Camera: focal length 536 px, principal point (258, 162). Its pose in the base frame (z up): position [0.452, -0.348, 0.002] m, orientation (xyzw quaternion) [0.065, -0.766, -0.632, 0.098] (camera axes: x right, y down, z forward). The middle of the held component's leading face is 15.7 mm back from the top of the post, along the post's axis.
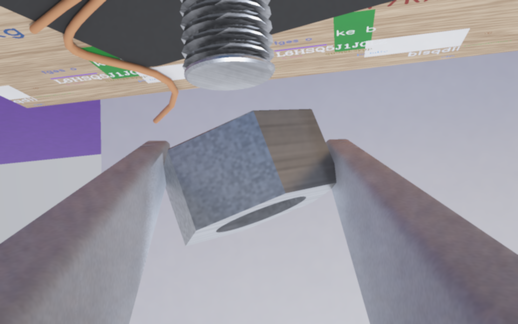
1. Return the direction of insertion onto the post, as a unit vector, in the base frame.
[0.00, 0.00, -1.00]
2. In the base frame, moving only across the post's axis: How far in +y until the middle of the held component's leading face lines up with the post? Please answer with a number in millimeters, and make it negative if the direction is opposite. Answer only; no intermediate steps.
-7.1
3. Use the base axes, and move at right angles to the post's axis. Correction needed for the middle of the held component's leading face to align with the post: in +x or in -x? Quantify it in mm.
+x, 1.5 mm
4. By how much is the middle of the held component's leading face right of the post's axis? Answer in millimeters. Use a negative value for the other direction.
0.1
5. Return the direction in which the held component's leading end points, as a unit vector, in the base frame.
[0.27, 0.10, -0.96]
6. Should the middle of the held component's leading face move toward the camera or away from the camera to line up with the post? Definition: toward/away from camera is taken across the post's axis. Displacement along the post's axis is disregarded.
Toward
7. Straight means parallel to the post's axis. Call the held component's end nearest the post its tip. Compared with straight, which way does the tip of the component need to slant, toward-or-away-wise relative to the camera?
Toward the camera
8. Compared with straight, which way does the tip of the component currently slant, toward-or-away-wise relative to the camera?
Away from the camera
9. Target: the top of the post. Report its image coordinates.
(229, 76)
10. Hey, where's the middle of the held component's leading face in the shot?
(234, 142)
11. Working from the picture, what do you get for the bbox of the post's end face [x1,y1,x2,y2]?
[186, 61, 271, 90]
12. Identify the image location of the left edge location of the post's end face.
(187, 79)
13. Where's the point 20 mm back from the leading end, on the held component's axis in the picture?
(260, 213)
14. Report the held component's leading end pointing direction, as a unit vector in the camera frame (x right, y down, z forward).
[-0.35, -0.91, 0.21]
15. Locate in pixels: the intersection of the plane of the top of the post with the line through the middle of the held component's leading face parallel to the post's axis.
(230, 85)
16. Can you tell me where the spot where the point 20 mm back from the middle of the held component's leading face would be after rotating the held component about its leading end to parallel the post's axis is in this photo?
(238, 218)
